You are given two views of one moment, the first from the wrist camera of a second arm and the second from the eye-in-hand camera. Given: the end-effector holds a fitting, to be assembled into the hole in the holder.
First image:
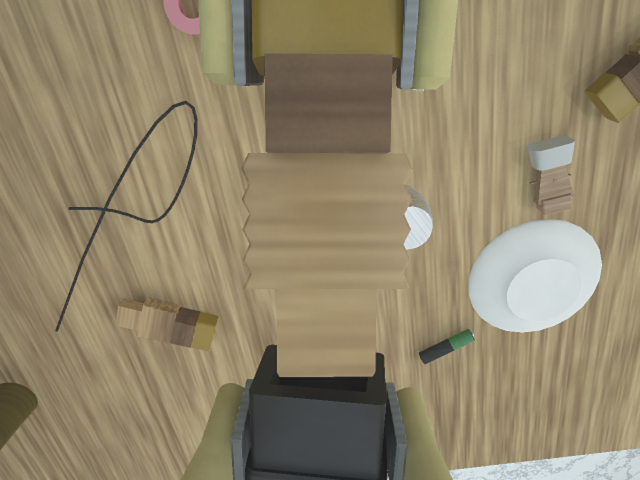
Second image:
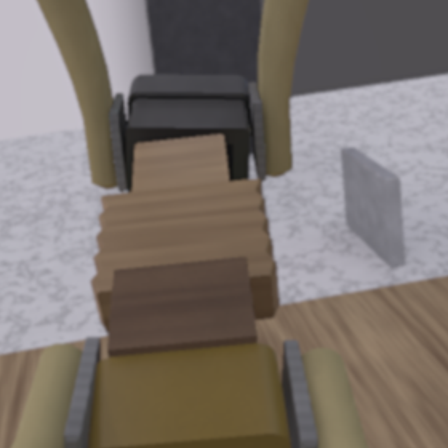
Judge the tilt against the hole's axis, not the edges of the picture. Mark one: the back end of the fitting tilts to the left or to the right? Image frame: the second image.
right
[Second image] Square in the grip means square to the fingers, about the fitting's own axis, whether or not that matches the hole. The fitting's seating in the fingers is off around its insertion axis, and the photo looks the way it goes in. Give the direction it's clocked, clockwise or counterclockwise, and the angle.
counterclockwise, 7°
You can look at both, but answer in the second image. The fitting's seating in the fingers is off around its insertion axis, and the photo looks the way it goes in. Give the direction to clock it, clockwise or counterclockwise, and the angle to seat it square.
clockwise, 7°
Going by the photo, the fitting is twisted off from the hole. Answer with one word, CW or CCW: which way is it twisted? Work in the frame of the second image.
CCW
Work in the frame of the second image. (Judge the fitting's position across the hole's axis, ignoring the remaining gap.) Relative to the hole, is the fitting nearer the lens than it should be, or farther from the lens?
Nearer
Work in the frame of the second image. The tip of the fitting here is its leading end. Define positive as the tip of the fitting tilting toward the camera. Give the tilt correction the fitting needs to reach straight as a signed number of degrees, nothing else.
-11
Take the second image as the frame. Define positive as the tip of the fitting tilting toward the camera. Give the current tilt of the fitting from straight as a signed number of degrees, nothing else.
11
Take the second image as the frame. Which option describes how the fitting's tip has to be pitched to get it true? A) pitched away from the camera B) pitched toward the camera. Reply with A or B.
A
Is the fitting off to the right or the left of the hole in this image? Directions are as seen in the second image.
The left
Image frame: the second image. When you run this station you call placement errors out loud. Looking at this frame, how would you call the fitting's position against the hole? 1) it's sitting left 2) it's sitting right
1
